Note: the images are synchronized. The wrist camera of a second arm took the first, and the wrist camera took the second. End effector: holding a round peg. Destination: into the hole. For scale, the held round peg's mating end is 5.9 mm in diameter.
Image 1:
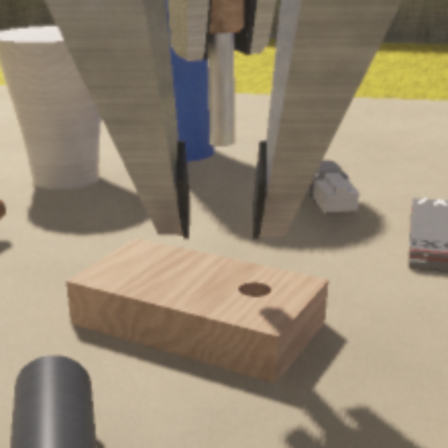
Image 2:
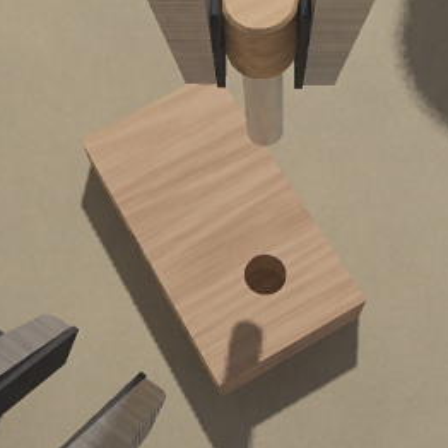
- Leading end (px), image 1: [222, 143]
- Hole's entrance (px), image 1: [254, 289]
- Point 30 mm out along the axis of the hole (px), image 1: [259, 167]
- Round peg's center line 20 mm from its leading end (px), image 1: [221, 53]
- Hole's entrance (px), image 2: [265, 274]
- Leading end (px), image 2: [265, 129]
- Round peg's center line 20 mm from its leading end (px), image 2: [262, 67]
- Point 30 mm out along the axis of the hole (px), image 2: [266, 219]
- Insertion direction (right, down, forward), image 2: [0.05, 0.39, 0.92]
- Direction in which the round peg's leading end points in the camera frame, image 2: [0.07, 0.39, 0.92]
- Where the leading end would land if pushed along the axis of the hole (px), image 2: [263, 201]
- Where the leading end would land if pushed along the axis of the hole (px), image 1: [221, 267]
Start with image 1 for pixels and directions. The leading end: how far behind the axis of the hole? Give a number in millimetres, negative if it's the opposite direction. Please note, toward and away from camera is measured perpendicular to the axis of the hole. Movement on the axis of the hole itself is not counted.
12.0
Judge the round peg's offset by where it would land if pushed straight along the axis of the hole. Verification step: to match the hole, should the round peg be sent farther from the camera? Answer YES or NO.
NO
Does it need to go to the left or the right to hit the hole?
right
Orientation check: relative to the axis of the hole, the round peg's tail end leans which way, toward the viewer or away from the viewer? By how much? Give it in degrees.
1° toward
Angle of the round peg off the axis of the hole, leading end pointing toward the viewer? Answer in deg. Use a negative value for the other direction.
-1
